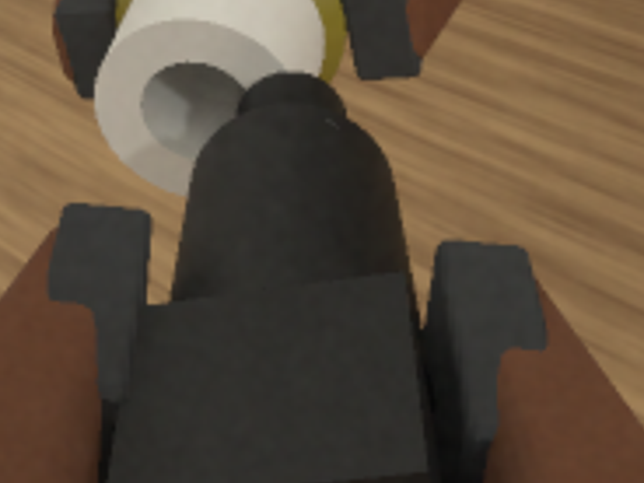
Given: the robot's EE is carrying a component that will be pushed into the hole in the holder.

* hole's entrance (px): (197, 112)
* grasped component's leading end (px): (291, 117)
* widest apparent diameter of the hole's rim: 118 px
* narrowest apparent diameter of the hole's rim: 95 px
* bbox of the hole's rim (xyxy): [141, 62, 255, 160]
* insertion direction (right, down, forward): [0.23, -0.43, 0.87]
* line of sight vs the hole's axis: 36 deg
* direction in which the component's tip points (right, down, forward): [0.09, -0.36, 0.93]

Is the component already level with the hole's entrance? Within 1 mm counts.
yes
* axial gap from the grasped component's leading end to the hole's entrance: 0.8 mm
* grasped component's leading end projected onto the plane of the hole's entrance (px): (293, 111)
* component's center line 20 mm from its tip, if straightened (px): (243, 299)

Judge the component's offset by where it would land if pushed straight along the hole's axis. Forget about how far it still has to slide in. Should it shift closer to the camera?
No

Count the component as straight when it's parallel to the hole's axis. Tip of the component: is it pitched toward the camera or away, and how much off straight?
Away, 7°

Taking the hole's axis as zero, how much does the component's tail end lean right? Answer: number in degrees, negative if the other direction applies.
7

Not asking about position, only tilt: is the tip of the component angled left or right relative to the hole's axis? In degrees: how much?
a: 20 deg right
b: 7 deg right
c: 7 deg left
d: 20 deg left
c
